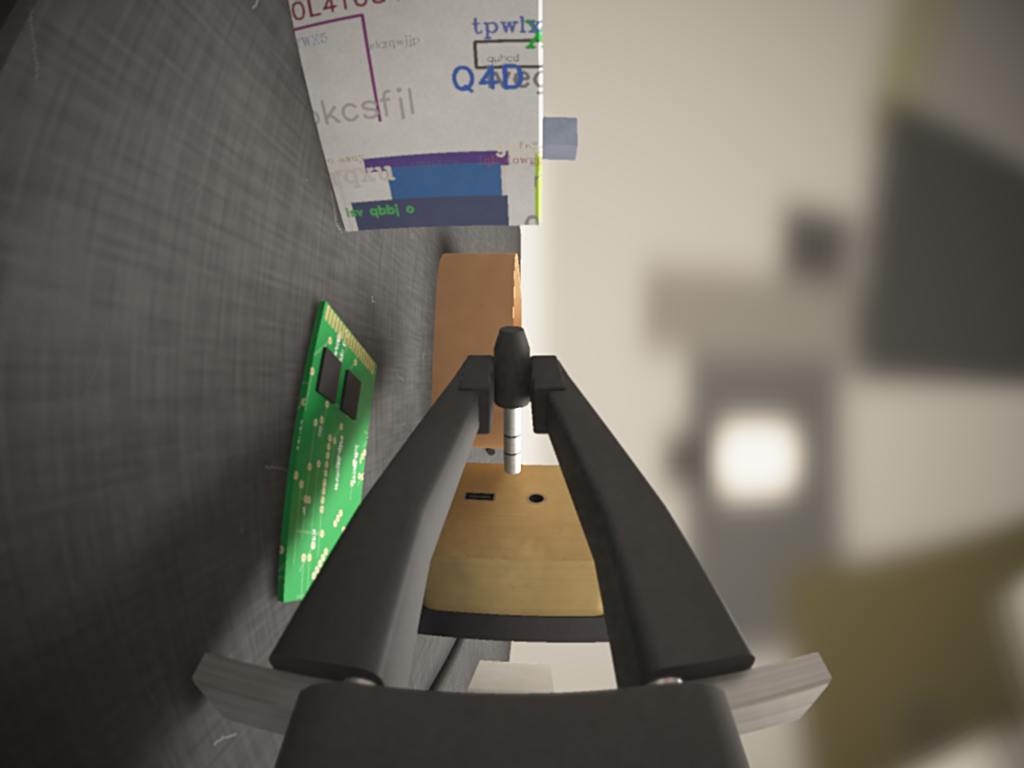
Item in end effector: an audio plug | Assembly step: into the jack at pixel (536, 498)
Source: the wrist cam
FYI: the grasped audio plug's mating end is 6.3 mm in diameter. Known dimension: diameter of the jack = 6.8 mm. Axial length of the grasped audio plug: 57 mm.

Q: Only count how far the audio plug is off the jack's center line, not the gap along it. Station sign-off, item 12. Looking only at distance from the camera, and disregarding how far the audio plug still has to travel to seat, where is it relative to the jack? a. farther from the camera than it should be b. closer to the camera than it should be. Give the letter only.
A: b
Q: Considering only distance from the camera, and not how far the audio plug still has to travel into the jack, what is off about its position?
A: It is too close to the camera
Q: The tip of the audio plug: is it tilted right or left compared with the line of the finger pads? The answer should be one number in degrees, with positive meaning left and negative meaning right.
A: 0.0
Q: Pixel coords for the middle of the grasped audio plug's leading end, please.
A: (512, 471)
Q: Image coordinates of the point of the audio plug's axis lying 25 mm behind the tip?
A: (512, 414)
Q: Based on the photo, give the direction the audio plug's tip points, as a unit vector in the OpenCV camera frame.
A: [0.00, 0.92, 0.38]
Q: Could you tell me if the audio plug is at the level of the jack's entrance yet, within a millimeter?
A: No
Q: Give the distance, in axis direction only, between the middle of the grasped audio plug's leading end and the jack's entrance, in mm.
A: 23.9
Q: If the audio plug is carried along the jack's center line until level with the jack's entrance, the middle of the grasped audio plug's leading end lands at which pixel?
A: (512, 518)
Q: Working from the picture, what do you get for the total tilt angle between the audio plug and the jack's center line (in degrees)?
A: 0.0
